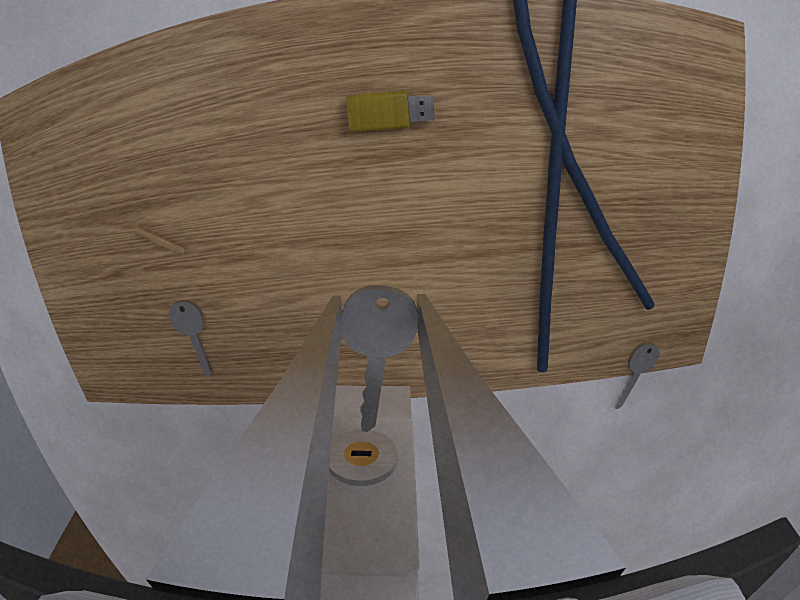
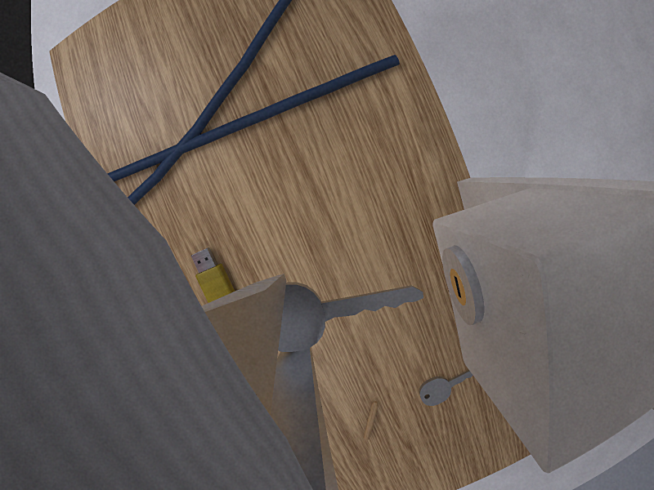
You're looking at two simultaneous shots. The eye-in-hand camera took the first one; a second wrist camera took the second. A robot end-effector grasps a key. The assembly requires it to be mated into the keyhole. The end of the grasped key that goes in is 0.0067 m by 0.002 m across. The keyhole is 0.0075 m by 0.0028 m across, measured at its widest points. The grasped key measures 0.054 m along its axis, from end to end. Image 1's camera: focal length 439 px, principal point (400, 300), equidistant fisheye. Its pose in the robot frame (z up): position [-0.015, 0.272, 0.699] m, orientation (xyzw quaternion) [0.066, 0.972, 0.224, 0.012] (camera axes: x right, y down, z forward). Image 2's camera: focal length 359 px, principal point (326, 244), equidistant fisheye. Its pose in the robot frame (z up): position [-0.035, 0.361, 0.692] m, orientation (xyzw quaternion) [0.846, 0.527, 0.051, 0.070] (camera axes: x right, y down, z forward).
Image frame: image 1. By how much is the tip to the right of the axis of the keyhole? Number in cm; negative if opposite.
0.18
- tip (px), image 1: (364, 429)
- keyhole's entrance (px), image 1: (361, 453)
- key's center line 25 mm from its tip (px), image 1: (372, 371)
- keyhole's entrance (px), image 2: (457, 287)
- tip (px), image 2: (422, 294)
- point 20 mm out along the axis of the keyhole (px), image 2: (400, 307)
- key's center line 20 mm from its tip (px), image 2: (360, 305)
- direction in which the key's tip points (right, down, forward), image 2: [0.98, -0.17, -0.03]
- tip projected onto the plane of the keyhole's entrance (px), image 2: (456, 282)
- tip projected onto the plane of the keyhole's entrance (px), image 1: (366, 453)
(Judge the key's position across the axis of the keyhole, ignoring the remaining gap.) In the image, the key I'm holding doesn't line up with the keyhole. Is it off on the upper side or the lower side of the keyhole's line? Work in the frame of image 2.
upper
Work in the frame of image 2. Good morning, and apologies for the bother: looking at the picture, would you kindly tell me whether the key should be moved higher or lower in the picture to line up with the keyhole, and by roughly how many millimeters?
Lower, by 1.6 mm
